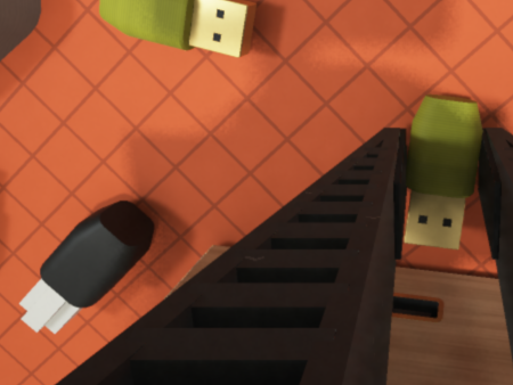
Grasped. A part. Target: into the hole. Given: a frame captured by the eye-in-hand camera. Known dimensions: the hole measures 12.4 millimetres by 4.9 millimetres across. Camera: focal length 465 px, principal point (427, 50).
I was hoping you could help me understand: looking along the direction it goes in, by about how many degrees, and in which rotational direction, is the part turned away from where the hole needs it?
5° counterclockwise

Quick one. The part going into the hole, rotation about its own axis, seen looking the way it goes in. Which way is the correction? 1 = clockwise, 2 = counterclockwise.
1

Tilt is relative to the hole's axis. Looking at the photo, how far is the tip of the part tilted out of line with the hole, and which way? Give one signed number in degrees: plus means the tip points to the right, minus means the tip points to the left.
-4°

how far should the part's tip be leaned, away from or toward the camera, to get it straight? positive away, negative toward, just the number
+10°

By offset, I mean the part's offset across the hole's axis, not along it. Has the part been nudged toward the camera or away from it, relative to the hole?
Away from it

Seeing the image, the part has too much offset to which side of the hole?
The right

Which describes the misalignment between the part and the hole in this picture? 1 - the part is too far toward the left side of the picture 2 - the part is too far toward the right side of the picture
2
